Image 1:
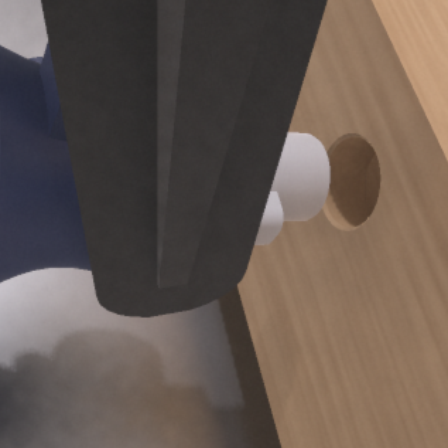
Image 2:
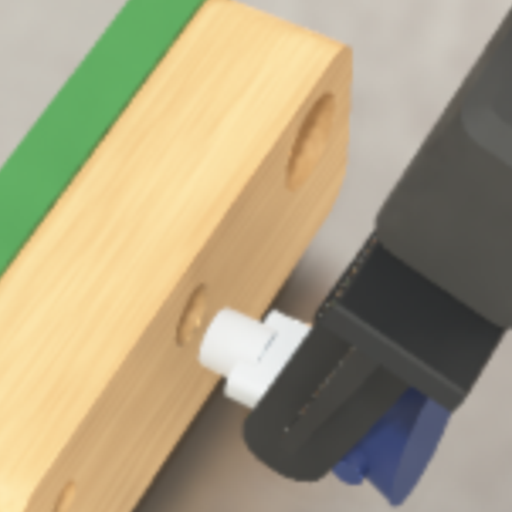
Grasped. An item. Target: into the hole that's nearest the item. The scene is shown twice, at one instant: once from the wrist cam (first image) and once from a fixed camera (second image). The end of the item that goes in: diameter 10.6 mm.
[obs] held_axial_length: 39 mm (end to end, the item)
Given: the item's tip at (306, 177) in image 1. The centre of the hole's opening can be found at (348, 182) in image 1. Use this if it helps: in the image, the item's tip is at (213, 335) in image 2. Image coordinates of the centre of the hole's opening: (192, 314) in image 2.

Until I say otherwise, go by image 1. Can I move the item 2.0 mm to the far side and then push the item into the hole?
Not yet. That move goes the wrong way. Swing the item's tail end 2° to the near side, pivoting on its tip. Move the item 2.0 mm to the near side. Then guide it straight in.
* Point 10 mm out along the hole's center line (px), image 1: (277, 177)
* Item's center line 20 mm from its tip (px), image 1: (152, 171)
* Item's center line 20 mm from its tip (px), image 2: (320, 385)
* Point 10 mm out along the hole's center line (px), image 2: (245, 336)
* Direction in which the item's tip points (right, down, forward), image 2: [-0.88, -0.38, 0.29]
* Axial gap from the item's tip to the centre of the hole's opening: 4.7 mm
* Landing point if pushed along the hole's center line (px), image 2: (188, 325)
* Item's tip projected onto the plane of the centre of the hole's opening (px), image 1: (338, 179)
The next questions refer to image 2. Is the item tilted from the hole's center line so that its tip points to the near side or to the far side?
Near side
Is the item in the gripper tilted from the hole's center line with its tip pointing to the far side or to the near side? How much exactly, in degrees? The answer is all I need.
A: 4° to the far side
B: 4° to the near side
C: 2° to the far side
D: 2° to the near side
D
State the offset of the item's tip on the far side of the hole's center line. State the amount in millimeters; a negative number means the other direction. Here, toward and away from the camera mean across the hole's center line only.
0.4
